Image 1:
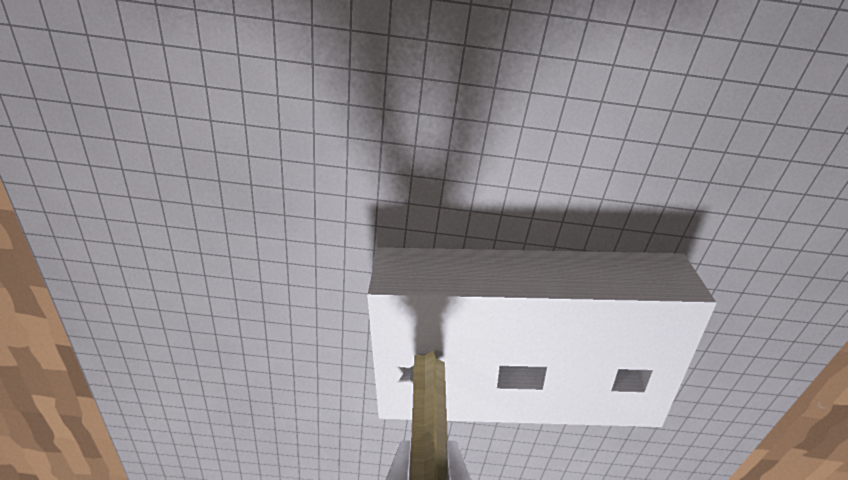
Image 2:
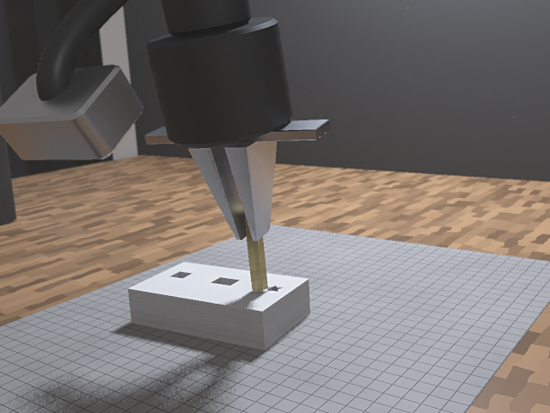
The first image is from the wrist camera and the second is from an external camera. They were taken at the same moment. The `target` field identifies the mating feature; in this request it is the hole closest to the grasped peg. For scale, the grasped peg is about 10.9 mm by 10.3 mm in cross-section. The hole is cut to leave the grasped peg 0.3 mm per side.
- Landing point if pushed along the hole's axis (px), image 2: (259, 291)
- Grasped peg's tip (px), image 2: (259, 289)

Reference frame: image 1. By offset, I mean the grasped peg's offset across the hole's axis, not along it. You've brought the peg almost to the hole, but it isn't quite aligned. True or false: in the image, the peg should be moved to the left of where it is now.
True

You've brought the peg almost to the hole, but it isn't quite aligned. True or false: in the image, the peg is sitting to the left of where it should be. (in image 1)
False
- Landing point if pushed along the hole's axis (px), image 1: (428, 358)

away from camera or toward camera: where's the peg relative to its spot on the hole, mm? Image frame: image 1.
toward camera, 8.9 mm
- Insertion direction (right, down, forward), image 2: [0.05, 0.97, 0.22]
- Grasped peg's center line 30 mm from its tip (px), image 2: (254, 244)
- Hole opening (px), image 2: (273, 288)
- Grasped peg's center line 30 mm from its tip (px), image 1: (427, 441)
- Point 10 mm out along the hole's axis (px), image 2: (272, 273)
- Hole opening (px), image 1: (412, 375)

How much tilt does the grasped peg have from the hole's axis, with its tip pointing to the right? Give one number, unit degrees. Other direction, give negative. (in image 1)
-1.9

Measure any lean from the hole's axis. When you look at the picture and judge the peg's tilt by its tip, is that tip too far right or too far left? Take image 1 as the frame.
The tip is too far left.
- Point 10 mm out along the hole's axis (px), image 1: (410, 399)

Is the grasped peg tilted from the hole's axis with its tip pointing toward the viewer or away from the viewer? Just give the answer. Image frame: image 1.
Away

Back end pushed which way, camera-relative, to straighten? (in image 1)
Away from the camera.
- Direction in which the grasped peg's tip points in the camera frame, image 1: [0.00, -0.55, 0.84]
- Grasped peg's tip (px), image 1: (428, 361)
